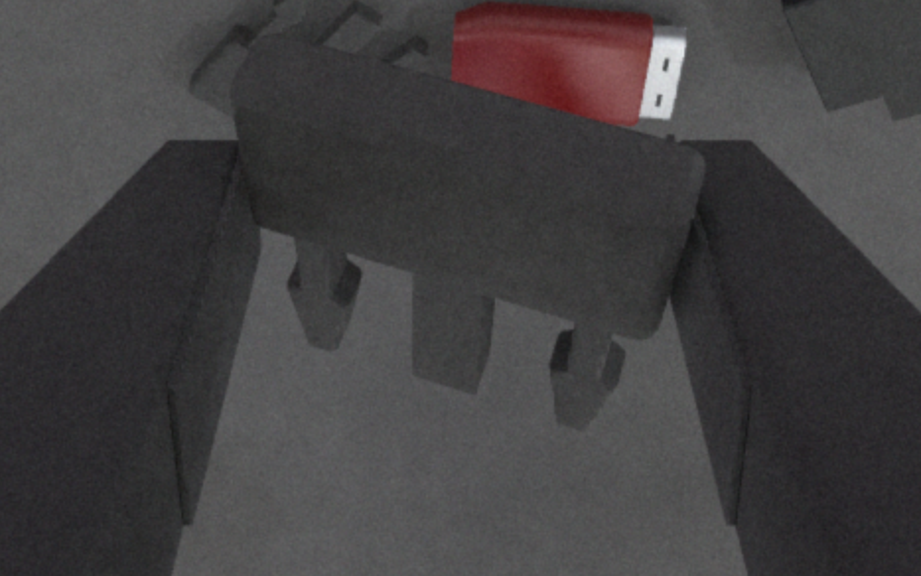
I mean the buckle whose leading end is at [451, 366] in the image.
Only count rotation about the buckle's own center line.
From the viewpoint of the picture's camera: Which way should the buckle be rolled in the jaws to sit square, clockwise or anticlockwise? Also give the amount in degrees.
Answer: 18° anticlockwise
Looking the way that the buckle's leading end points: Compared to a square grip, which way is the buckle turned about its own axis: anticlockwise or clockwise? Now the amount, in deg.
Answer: 18° clockwise
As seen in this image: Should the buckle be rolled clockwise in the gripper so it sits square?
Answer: No
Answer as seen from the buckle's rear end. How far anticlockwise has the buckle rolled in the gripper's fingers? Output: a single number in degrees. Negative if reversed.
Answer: -18
